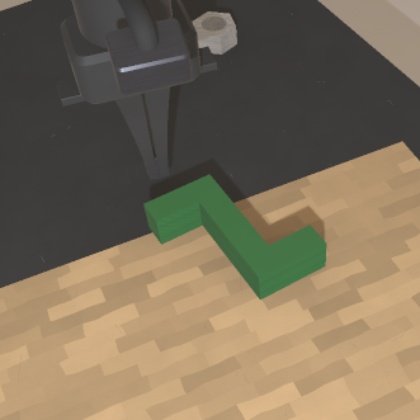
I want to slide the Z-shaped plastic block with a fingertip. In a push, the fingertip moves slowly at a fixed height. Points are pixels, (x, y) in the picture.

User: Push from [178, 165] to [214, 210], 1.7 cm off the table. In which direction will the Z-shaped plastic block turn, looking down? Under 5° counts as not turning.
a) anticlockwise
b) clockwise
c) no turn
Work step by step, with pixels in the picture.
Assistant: In the picture, it goes mostly down.
The center of mass is at [234, 234].
The push's line passes through the center of mass.
Pushing down, through the center of mass, slides it with almost no turn.
Answer: c
